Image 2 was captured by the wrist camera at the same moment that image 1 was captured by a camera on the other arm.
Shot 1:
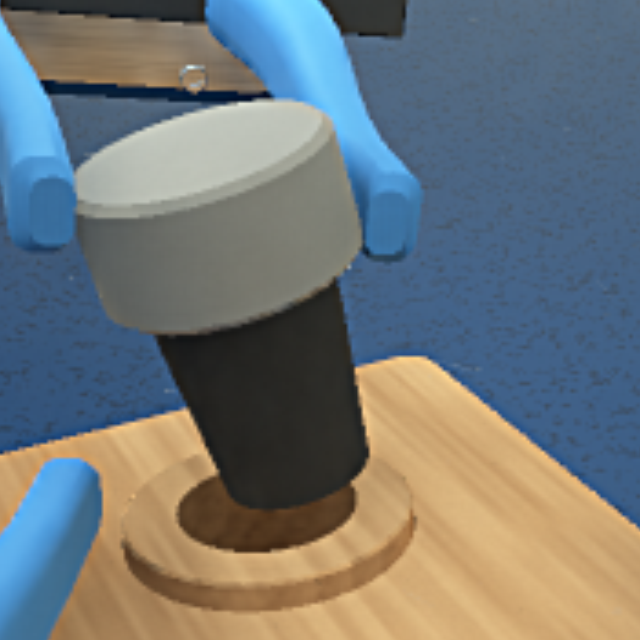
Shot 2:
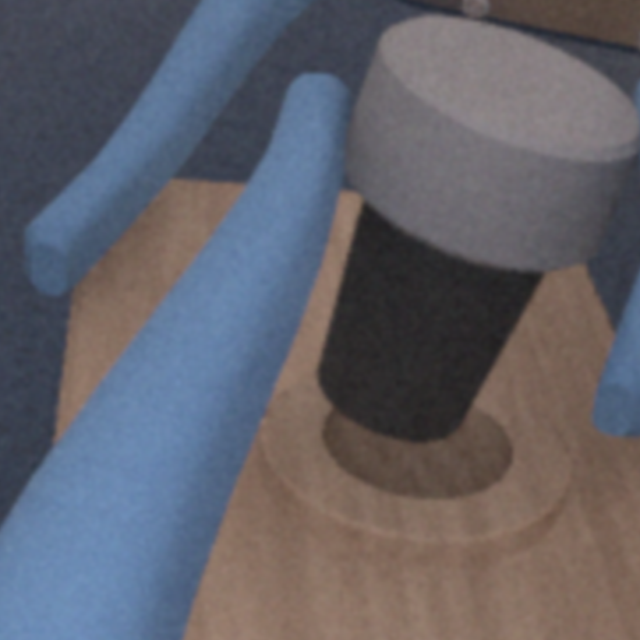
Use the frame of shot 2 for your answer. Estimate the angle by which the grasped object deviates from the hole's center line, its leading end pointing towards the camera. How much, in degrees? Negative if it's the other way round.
0
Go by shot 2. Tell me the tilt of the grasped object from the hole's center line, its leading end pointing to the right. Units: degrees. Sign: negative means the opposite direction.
-11
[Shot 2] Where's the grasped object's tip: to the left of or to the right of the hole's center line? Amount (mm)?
Left, 3.9 mm
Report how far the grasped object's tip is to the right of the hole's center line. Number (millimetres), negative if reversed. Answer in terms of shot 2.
-3.9
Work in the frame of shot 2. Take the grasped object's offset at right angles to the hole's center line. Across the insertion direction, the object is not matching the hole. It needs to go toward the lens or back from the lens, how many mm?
Toward the lens, 1.1 mm.
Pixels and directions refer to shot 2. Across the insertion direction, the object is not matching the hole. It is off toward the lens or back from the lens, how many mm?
Back from the lens, 1.1 mm.
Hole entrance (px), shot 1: (267, 504)
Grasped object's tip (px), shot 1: (297, 468)
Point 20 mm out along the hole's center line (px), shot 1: (250, 353)
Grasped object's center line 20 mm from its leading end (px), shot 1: (250, 320)
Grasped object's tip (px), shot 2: (391, 392)
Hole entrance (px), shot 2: (418, 440)
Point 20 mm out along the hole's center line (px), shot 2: (446, 285)
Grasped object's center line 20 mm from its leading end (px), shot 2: (451, 243)
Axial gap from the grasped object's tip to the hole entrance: 4.9 mm
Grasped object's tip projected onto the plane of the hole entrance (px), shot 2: (384, 429)
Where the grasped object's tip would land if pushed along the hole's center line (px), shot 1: (301, 504)
